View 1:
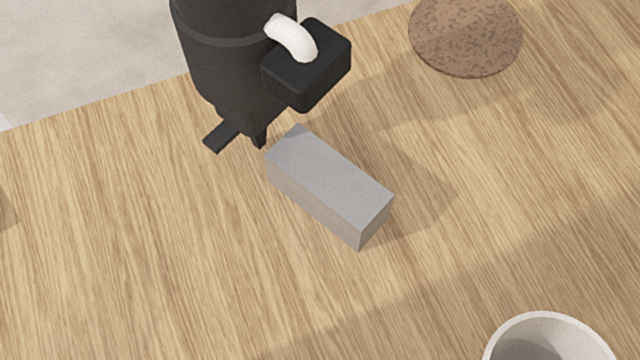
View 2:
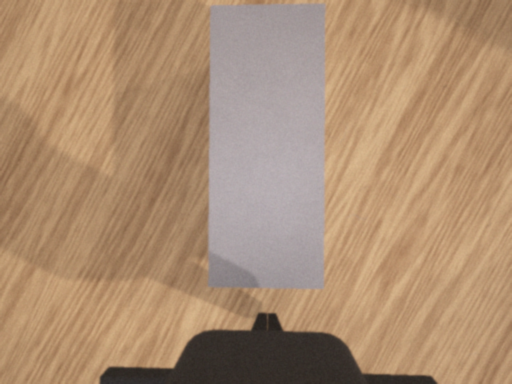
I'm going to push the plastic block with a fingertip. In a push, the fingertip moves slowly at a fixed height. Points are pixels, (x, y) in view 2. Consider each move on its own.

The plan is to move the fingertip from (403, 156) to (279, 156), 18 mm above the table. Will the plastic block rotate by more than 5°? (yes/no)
no

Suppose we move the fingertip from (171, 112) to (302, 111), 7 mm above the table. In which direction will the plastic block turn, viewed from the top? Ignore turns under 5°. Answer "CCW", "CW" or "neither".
CW

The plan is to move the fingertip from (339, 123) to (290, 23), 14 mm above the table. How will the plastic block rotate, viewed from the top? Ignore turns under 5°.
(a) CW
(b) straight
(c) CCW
c

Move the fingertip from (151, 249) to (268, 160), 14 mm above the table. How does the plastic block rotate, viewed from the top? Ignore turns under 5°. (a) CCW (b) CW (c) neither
a

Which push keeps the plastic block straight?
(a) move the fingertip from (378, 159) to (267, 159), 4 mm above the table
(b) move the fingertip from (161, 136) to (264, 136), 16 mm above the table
(a)
